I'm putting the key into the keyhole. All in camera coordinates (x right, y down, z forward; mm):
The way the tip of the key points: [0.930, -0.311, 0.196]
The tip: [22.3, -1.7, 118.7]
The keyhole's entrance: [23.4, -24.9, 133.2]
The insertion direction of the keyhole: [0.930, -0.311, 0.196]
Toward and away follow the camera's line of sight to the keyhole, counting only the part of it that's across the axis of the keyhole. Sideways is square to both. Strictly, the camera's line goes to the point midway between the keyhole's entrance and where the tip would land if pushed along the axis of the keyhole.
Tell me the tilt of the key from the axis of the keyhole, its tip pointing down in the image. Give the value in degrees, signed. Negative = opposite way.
0.0
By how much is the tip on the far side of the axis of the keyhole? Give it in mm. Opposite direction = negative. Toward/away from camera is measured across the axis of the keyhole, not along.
-13.6
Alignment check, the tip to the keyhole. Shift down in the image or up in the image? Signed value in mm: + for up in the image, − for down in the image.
+21.0
